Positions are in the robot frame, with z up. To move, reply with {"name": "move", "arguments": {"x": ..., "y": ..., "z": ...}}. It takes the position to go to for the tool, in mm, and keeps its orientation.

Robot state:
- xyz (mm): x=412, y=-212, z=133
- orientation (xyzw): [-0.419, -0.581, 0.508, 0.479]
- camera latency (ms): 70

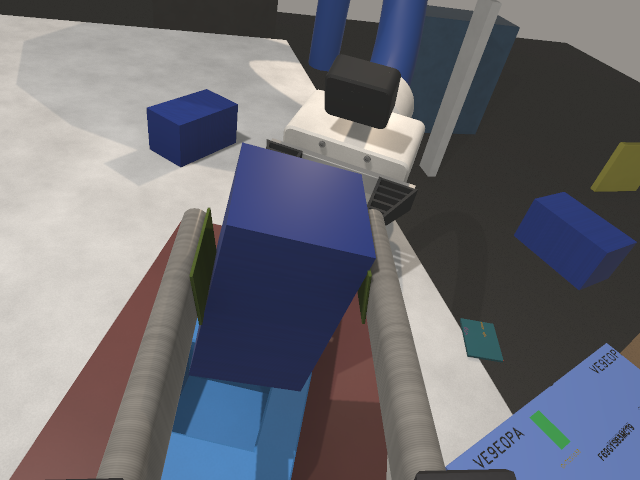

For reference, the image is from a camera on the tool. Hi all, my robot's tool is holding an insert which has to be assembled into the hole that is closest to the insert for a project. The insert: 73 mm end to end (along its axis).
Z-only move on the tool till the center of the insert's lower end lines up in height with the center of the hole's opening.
{"name": "move", "arguments": {"x": 412, "y": -212, "z": 89}}
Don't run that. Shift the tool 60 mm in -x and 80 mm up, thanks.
{"name": "move", "arguments": {"x": 352, "y": -212, "z": 213}}
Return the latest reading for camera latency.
70 ms
